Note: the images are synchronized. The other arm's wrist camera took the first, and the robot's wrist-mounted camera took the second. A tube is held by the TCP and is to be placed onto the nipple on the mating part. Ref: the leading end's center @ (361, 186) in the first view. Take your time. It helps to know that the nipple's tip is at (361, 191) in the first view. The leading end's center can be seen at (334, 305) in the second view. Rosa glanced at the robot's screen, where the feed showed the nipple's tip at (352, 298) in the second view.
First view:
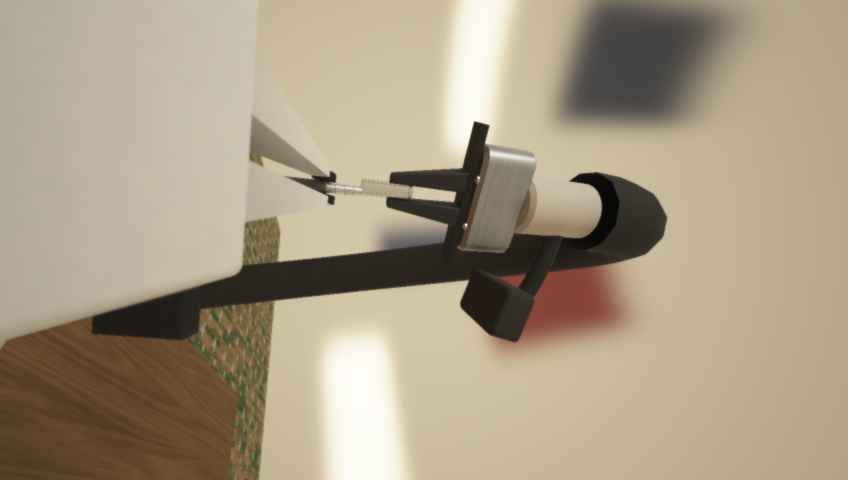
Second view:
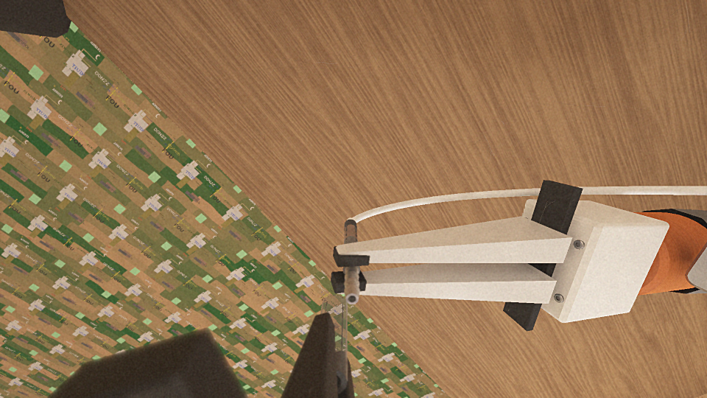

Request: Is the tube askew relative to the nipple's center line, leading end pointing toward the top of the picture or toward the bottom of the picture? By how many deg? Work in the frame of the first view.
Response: 0°
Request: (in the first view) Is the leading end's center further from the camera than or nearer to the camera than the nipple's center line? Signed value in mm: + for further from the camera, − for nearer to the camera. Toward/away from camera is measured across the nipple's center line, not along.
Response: 7.0
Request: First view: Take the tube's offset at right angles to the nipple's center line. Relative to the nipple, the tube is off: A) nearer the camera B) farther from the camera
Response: B
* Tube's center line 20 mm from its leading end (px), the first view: (391, 190)
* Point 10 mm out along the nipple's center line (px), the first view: (377, 193)
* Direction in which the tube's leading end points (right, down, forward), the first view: [-0.96, -0.07, -0.28]
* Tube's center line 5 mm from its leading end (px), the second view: (334, 314)
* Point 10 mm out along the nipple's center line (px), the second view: (352, 316)
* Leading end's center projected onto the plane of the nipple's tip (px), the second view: (334, 305)
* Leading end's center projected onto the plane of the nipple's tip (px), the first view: (361, 186)
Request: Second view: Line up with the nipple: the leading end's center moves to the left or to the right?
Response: Right
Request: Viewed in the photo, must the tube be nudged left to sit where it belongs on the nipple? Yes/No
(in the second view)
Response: No
